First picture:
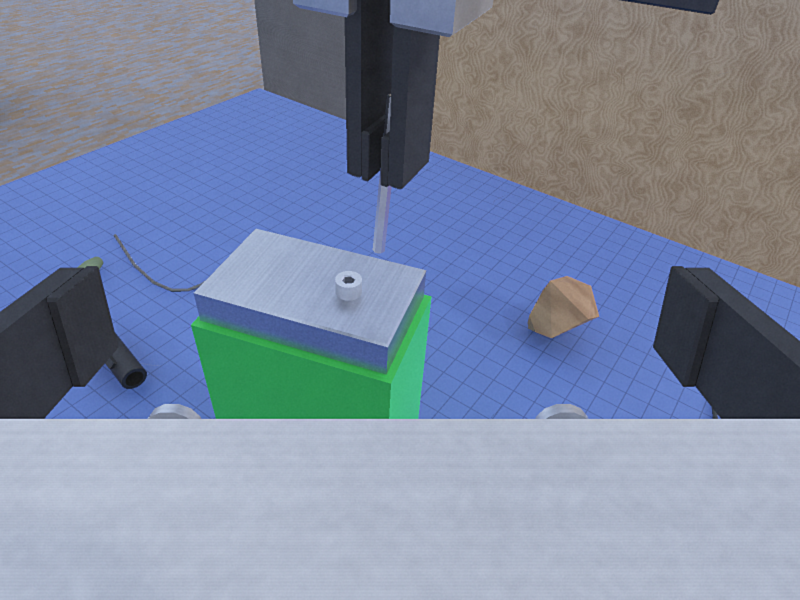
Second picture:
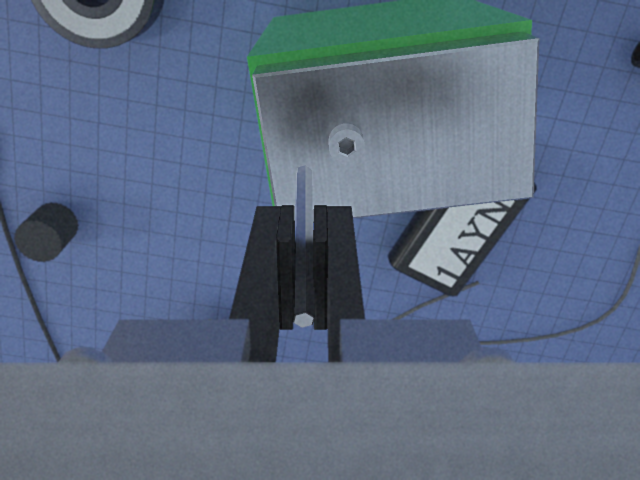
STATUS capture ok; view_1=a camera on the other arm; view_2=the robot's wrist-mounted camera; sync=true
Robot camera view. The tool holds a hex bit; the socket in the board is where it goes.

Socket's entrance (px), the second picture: [346, 147]
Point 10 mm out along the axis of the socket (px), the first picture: [348, 253]

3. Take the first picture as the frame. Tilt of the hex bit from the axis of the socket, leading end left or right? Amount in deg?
Left, 4°
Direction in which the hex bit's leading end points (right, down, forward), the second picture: [-0.02, -0.60, 0.80]
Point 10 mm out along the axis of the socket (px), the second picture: [348, 161]

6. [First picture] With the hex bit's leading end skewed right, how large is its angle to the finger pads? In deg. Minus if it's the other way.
1
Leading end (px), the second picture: [303, 171]
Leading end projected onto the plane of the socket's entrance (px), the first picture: [377, 286]
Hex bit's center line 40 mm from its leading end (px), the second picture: [303, 299]
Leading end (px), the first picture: [378, 251]
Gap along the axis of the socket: 13.6 mm
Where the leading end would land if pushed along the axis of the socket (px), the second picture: [305, 152]
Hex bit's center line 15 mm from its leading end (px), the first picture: [383, 203]

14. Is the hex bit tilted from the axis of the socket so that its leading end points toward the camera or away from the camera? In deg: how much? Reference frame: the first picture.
Toward, 10°

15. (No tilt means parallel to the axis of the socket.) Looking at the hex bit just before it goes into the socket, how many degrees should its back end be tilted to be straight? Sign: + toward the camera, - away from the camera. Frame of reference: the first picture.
+10°

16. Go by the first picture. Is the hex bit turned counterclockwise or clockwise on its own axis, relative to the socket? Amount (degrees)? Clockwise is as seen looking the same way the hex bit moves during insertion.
Clockwise, 18°

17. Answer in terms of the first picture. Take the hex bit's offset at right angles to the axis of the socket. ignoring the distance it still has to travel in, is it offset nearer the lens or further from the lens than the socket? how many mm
nearer the lens, 3.6 mm

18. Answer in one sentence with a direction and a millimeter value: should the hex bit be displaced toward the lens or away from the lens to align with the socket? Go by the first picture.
It should be displaced 3.6 mm away from the lens.
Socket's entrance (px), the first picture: [348, 279]

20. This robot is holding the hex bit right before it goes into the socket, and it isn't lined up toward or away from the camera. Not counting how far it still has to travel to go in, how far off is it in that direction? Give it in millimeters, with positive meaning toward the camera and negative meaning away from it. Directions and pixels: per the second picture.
-0.9 mm

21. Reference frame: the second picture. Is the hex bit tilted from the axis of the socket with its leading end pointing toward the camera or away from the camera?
Toward

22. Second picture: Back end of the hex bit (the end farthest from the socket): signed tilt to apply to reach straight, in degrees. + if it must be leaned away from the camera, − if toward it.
-11°
